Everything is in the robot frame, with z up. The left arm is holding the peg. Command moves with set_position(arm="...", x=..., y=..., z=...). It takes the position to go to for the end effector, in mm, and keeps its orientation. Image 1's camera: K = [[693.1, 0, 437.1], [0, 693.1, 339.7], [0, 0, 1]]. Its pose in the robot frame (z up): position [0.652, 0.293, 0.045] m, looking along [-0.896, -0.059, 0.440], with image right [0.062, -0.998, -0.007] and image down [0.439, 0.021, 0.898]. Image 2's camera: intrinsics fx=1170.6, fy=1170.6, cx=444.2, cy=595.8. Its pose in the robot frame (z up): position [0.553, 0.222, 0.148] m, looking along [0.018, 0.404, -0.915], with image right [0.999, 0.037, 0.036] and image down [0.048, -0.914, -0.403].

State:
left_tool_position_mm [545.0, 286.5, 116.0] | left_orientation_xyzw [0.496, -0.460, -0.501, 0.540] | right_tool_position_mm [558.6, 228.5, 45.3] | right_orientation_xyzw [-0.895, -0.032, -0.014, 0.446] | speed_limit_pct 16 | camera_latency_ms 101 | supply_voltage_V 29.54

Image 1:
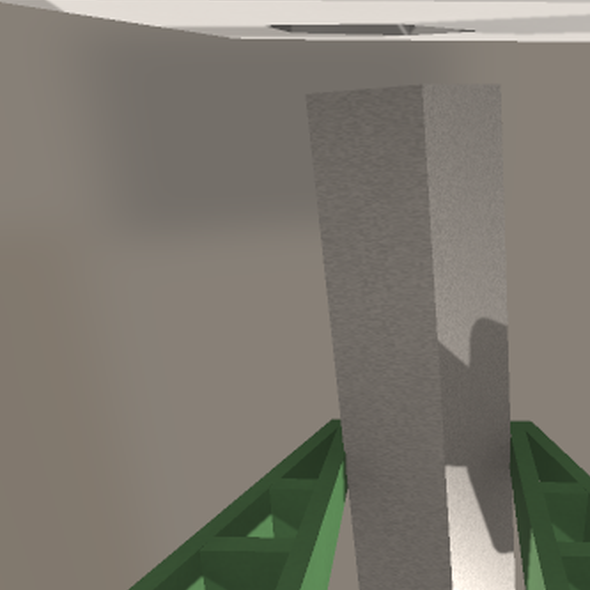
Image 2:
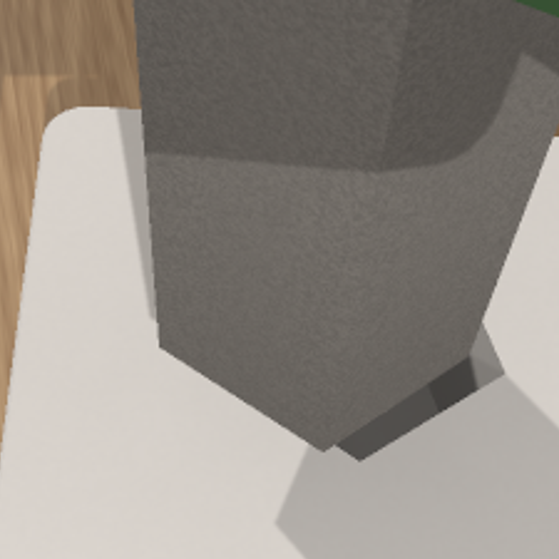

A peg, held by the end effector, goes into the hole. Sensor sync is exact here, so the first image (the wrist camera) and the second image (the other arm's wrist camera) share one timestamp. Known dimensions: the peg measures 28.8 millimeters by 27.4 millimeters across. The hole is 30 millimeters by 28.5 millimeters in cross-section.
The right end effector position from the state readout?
[558.6, 228.5, 45.3]

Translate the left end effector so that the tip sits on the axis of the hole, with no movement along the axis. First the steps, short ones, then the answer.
Now at [545.0, 286.5, 116.0]
Move by [4.2, 4.3, -0.4]
x: 545.0 + 4.2 = 549.2
y: 286.5 + 4.3 = 290.8
z: 116.0 - 0.4 = 115.6
Answer: set_position(arm="left", x=549.2, y=290.8, z=115.6)
